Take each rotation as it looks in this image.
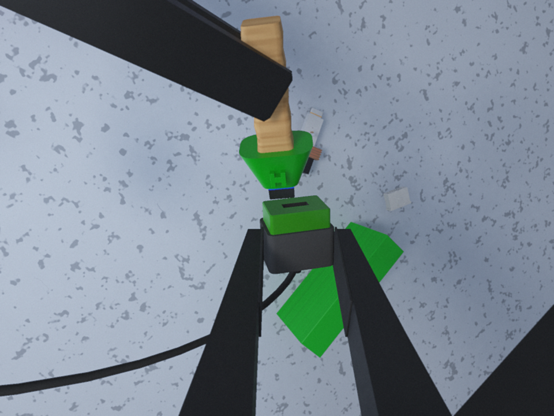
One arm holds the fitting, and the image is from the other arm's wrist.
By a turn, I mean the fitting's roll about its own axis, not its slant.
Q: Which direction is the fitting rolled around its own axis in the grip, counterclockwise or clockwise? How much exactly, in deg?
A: Clockwise, 13 degrees
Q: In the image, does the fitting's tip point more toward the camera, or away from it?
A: Away
